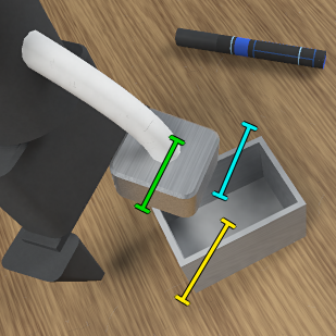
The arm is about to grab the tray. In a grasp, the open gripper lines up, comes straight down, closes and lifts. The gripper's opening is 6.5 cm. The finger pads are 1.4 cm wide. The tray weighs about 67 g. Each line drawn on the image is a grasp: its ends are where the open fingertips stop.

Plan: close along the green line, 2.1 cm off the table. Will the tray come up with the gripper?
No.
